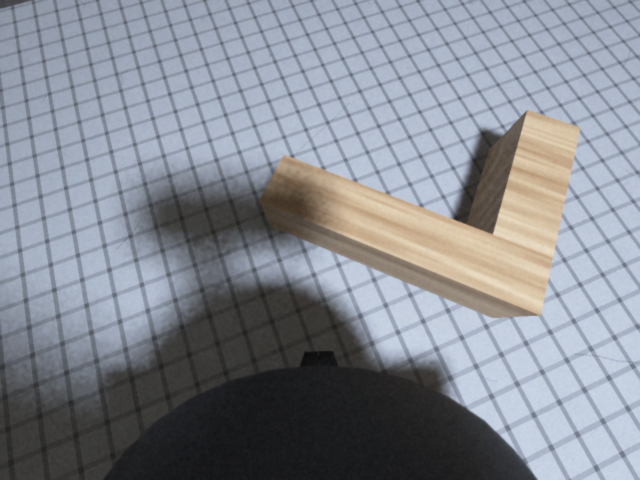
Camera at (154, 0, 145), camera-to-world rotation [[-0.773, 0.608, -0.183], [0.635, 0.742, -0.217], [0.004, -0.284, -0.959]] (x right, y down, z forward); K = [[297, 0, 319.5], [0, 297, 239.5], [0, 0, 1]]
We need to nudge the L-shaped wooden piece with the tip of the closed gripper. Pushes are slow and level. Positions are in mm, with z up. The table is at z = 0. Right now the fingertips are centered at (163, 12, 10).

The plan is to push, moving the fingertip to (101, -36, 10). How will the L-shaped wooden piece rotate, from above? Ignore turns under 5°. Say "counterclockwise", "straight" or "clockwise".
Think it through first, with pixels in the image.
The push goes from (319, 363) to (353, 198).
In the image, it goes mostly up.
The center of mass is at (438, 223). Projected to the push's height, it's at (433, 227).
The push's line passes left of the center of mass.
Pushing up, left of the center of mass, turns it clockwise.
Answer: clockwise

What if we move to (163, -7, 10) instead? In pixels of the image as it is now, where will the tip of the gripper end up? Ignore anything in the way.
(291, 329)

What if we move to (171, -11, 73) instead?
(229, 337)

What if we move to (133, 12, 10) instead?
(370, 318)
